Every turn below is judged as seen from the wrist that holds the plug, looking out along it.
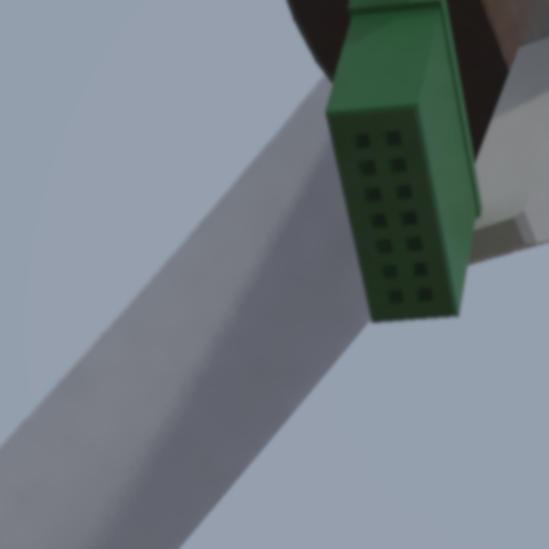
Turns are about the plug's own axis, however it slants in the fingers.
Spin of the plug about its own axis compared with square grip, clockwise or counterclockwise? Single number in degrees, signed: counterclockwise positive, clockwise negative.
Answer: +15
